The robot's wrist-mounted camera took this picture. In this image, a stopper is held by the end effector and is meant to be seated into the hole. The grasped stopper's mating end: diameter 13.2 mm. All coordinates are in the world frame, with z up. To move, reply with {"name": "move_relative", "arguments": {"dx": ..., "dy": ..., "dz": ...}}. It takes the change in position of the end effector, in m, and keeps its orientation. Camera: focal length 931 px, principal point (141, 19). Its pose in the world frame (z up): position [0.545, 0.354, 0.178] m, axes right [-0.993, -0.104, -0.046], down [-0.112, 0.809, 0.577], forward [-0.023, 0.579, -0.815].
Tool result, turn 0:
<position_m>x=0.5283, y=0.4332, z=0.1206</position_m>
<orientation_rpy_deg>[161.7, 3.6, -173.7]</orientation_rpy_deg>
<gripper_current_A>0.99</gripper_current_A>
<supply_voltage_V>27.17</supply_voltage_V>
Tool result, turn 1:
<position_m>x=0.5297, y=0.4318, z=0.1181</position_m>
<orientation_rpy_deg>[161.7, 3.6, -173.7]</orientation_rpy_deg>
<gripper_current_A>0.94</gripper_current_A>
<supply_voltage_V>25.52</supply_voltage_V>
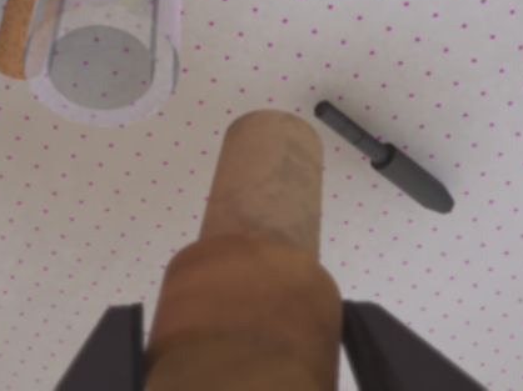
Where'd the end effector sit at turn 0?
x=0.5283, y=0.4332, z=0.1206
